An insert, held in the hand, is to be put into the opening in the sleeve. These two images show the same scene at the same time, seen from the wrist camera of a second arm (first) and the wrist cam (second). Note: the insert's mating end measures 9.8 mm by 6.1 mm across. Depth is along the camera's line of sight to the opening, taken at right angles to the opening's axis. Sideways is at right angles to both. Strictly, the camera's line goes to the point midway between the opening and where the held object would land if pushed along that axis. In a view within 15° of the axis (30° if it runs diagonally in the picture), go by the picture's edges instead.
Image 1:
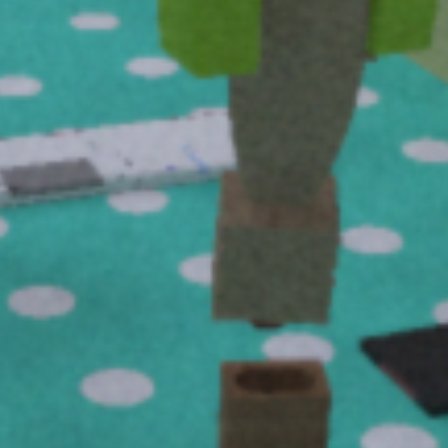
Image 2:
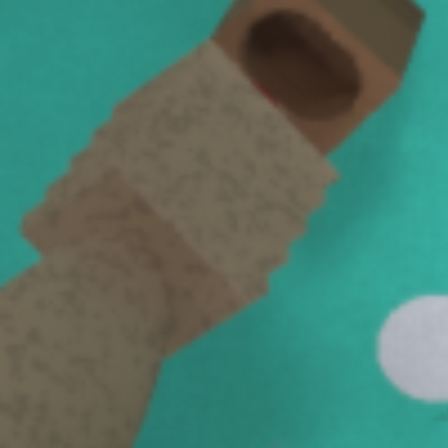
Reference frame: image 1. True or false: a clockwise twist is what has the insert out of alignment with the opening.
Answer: True
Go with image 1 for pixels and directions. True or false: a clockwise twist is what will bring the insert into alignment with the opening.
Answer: False
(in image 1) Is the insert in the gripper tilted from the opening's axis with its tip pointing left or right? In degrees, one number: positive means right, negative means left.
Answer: -3
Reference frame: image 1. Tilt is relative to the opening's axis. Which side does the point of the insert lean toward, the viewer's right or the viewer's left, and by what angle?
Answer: The viewer's left, 3°
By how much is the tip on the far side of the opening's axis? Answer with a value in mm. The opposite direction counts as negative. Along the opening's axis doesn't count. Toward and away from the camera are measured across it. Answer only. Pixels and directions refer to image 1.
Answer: -1.2
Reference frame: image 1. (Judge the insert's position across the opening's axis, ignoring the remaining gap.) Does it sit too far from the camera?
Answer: No.
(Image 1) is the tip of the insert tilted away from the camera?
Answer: yes
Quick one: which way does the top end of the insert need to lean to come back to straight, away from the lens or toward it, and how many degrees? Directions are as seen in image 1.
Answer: Away from the lens, 18°
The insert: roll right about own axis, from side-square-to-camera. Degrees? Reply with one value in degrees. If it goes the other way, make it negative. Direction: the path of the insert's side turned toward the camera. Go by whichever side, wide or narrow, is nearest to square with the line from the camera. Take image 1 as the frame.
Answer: +6
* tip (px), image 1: [266, 323]
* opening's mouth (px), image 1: [275, 378]
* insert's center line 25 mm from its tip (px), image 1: [282, 186]
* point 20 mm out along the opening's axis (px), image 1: [283, 248]
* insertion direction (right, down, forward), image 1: [-0.02, 0.86, 0.51]
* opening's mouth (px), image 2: [301, 68]
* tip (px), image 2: [258, 99]
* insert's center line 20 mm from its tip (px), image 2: [151, 246]
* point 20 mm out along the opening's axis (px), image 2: [256, 159]
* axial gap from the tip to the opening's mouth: 9.1 mm
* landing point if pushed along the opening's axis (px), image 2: [278, 61]
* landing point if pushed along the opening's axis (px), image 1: [263, 381]
